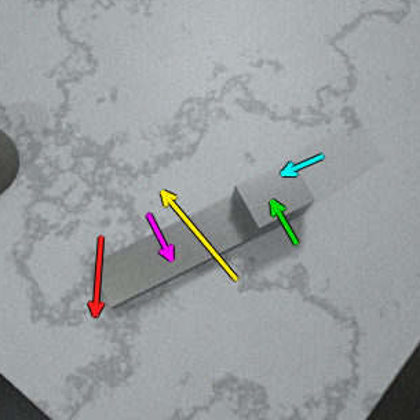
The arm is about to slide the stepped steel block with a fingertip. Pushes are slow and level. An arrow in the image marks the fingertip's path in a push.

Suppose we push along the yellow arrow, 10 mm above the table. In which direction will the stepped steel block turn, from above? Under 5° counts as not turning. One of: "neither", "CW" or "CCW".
CW
